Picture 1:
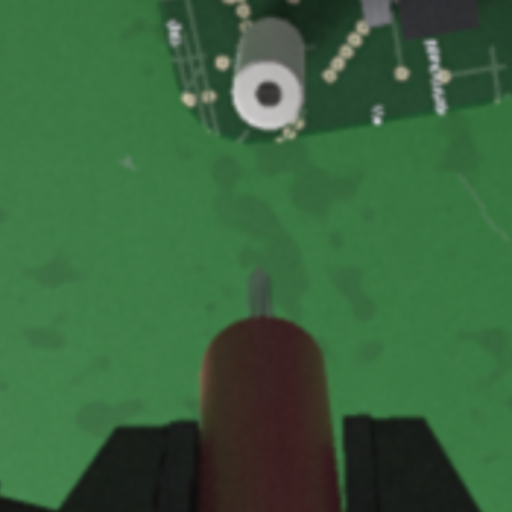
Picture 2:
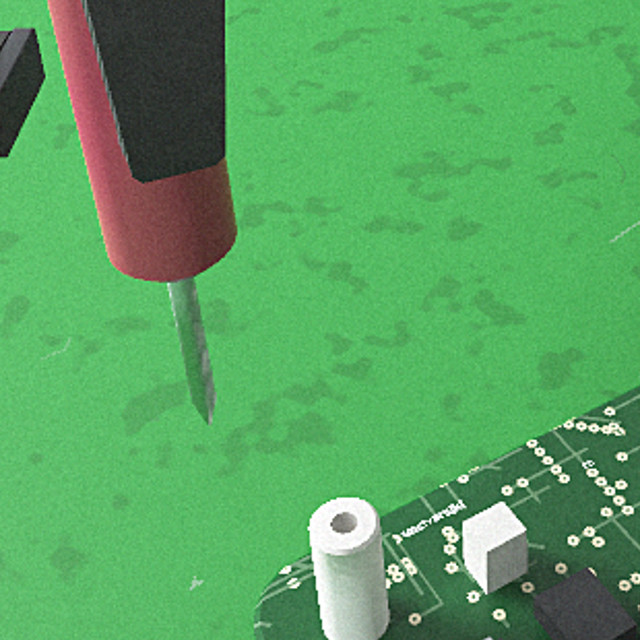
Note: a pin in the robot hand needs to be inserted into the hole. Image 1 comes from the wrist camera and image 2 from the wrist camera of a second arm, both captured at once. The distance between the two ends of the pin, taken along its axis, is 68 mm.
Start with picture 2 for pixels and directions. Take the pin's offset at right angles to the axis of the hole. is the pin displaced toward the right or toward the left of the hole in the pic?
toward the left
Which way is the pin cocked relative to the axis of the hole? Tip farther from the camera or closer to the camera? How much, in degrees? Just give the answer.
3° farther
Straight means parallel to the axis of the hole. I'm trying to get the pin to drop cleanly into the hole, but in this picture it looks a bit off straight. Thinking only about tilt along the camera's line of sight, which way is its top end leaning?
Toward the camera
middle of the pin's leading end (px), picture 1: [258, 267]
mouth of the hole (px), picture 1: [268, 94]
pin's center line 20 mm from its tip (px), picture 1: [263, 356]
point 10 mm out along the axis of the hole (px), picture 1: [266, 124]
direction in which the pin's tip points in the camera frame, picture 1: [-0.09, -0.52, 0.85]
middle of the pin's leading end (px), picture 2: [209, 424]
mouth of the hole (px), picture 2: [344, 523]
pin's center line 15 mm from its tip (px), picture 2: [186, 308]
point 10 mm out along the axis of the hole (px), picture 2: [336, 456]
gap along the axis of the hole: 18.5 mm
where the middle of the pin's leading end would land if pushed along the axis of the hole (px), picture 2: [233, 552]
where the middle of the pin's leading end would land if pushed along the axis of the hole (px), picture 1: [262, 200]
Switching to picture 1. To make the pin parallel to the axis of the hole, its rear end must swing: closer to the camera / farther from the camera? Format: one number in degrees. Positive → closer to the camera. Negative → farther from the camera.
0
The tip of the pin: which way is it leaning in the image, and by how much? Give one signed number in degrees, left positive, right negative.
3°
